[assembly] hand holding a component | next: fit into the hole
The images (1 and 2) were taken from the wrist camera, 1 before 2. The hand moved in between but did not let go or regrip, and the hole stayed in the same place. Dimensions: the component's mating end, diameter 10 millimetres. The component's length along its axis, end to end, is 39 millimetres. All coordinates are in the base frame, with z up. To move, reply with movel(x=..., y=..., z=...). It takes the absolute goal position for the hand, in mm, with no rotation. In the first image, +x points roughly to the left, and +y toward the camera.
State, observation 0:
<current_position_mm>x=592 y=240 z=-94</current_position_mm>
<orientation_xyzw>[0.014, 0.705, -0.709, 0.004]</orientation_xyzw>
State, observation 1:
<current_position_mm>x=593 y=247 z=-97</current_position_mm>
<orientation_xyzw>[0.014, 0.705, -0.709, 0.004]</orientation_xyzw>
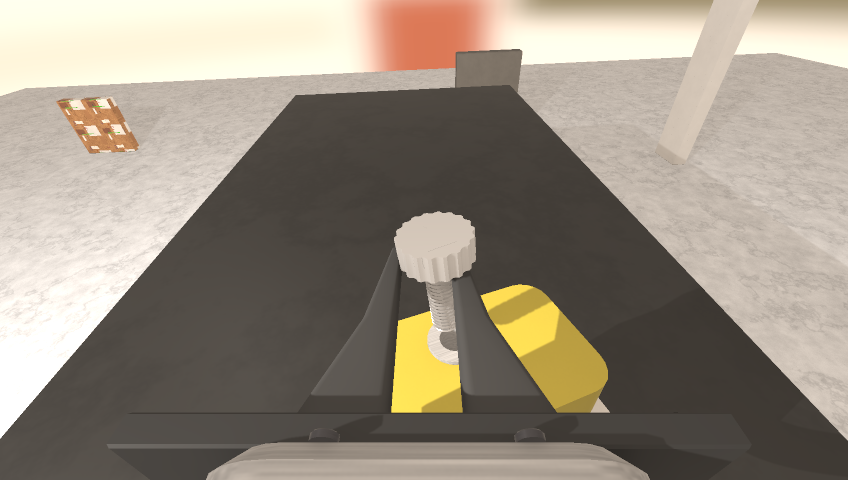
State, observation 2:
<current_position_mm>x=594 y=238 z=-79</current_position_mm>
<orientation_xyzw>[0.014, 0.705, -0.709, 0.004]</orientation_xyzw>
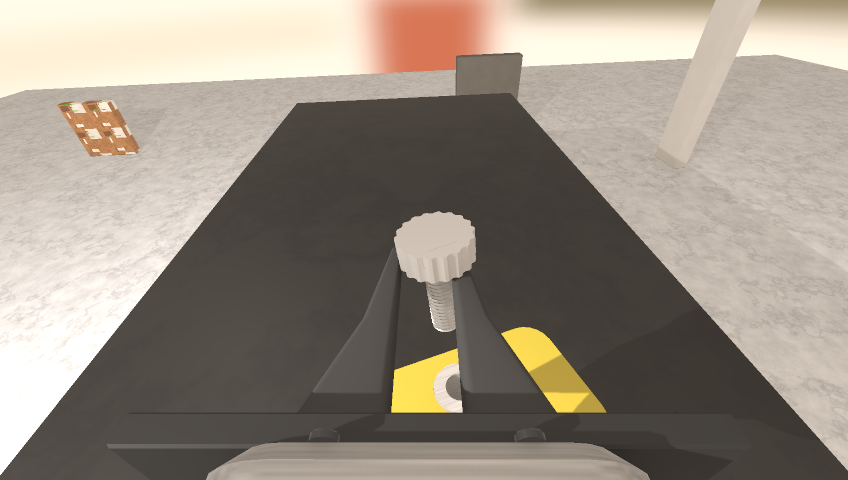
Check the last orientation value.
[0.014, 0.705, -0.709, 0.004]
